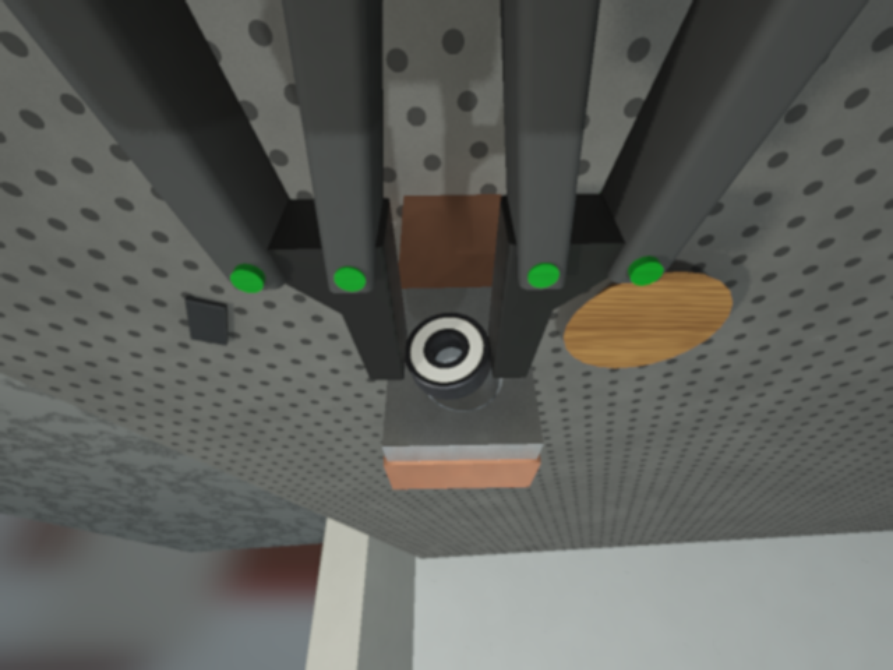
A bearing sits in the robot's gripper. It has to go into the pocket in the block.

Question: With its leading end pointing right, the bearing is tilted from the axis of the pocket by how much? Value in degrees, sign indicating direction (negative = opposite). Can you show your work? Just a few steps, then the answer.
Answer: Leading end at [450, 361]
10 mm back along its center line: [443, 339]
If it were straight, that would be at [450, 335]
The difference has a component of 6.4 px left
At about 4.88 px/mm, that's 6.4 / 4.88 = 1.3 mm
Its back end leans asin(1.3 / 10) = 7° that way, so its leading end points right
So: 7
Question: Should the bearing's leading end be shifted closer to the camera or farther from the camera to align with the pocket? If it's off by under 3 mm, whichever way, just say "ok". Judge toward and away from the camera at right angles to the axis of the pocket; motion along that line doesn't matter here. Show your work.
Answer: Leading end at [450, 361], pocket at [462, 374]
Gap along the axis ≈ 13.3 mm
Pushed straight in, it lands at [450, 389]
Its miss has a component of 15.3 px closer to the camera
Scale that way ≈ 3.46 px/mm
Offset = 15.3 / 3.46 = 4.4 mm
So: farther
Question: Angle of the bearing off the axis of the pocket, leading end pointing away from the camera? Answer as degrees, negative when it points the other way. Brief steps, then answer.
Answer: Leading end at [450, 361]
10 mm back along its center line: [443, 339]
If it were straight, that would be at [450, 335]
The difference has a component of 3.8 px closer to the camera
At about 3.98 px/mm, that's 3.8 / 3.98 = 1.0 mm
Its back end leans asin(1.0 / 10) = 6° that way, so its leading end points farther from the camera
So: 6
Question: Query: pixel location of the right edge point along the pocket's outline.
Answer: [499, 375]
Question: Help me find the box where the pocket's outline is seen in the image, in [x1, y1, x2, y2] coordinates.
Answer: [424, 343, 499, 408]
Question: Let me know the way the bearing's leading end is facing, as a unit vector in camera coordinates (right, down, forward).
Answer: [0.15, 0.50, 0.85]
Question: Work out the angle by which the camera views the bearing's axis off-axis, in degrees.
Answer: 28 degrees
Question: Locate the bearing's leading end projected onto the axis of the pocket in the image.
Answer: [463, 345]
